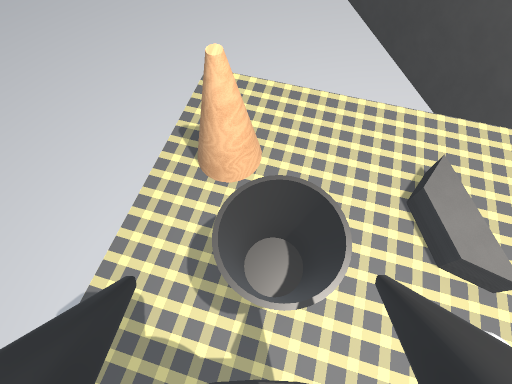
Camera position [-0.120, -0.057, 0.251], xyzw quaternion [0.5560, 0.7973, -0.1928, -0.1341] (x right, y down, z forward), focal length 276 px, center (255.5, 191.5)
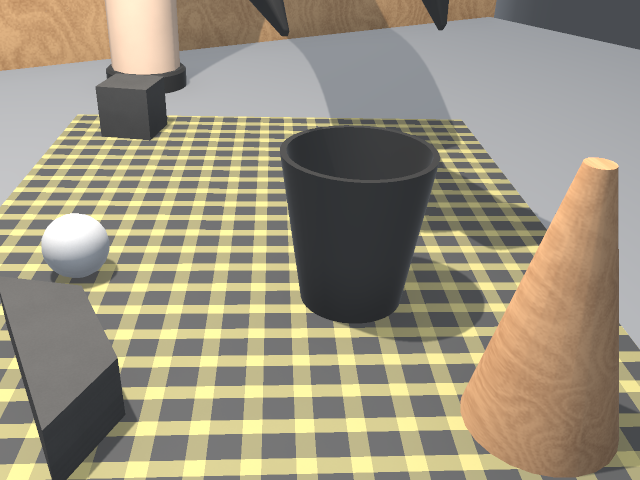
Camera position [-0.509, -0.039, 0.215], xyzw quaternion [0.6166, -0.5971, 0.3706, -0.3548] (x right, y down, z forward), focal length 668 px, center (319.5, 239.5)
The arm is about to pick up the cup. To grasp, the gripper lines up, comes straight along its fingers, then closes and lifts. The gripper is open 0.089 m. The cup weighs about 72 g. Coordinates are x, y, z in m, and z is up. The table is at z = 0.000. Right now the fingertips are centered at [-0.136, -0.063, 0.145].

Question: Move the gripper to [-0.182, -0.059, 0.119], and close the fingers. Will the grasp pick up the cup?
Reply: No

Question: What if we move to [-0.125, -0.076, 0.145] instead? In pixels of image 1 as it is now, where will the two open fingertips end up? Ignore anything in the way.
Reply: [86, 298] and [332, 297]

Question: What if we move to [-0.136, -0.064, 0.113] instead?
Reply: [158, 291] and [346, 290]

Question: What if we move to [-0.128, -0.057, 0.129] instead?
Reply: [152, 313] and [371, 312]

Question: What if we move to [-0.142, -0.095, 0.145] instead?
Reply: [72, 237] and [295, 237]

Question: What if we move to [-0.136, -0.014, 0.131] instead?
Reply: [258, 331] and [487, 330]

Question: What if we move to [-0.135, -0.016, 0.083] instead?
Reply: [253, 334] and [418, 333]

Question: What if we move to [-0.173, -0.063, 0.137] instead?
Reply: [185, 205] and [381, 204]

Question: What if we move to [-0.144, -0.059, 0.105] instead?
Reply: [180, 282] and [355, 281]
